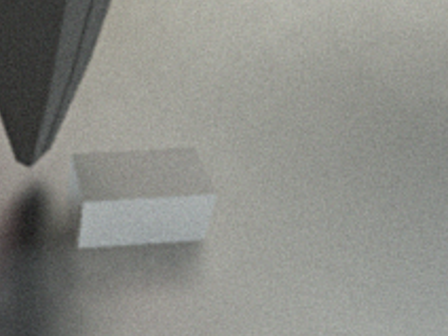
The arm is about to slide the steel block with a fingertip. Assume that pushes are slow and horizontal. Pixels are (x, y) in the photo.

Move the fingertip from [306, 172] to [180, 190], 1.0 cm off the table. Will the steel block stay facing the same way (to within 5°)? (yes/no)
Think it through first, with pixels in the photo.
In the photo, it goes mostly left.
The center of mass is at [137, 196].
The push's line passes through the center of mass.
Pushing left, through the center of mass, slides it with almost no turn.
Answer: yes
